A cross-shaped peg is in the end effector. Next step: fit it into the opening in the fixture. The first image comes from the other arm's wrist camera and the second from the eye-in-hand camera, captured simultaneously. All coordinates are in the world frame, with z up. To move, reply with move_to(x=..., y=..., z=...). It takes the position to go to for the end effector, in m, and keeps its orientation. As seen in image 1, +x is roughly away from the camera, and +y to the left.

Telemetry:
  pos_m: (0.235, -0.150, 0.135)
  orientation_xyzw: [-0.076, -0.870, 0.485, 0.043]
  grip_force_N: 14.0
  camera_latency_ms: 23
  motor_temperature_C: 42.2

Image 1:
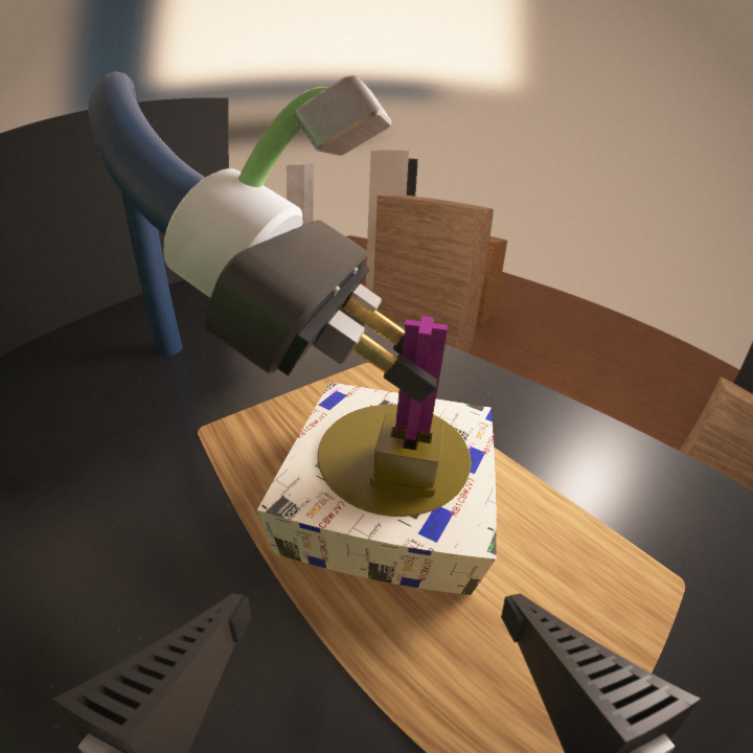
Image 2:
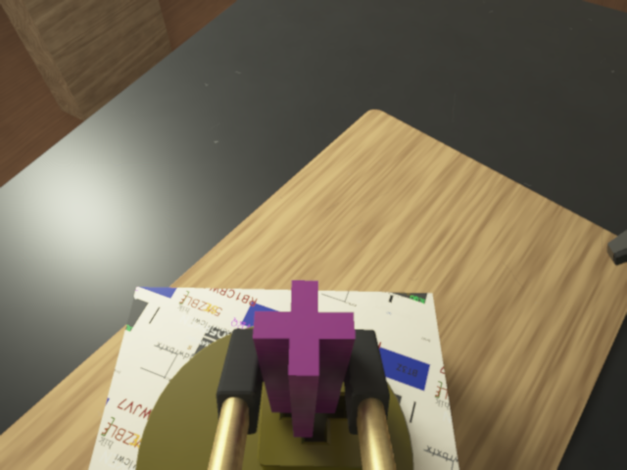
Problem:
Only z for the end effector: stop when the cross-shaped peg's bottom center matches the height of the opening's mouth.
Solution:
move_to(x=0.235, y=-0.150, z=0.133)
